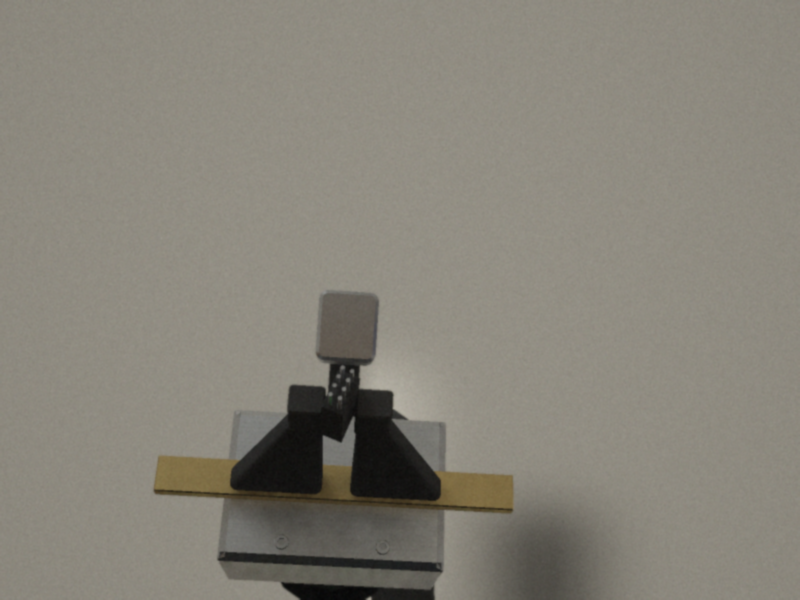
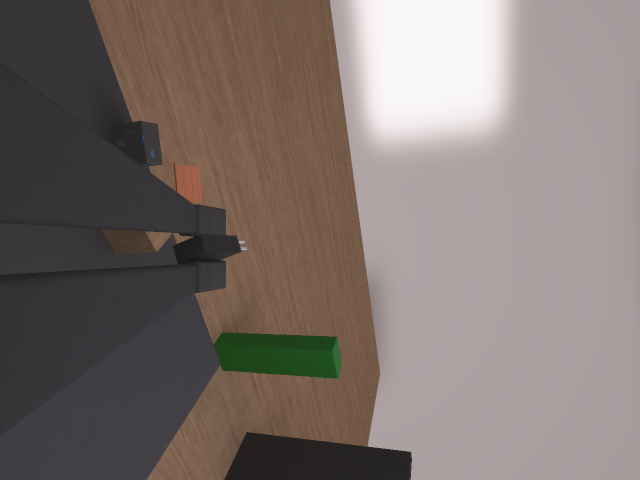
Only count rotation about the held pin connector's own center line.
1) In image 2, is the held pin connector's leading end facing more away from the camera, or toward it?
Away
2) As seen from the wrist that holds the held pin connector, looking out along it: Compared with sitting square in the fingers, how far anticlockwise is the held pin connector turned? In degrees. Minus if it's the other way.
+19
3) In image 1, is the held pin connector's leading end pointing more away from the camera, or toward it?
Toward
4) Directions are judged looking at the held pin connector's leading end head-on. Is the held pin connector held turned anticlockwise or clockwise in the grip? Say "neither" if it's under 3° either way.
Clockwise
